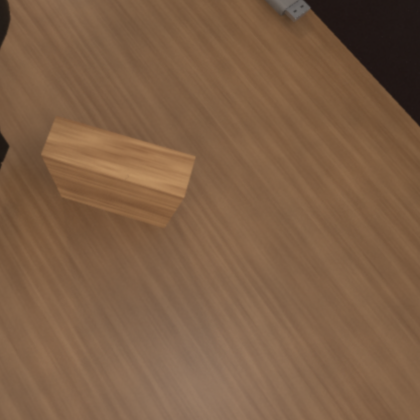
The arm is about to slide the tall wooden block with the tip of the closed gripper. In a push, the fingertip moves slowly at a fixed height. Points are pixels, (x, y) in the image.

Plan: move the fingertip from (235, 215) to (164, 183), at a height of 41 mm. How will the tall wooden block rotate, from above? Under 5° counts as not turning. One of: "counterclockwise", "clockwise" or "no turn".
no turn
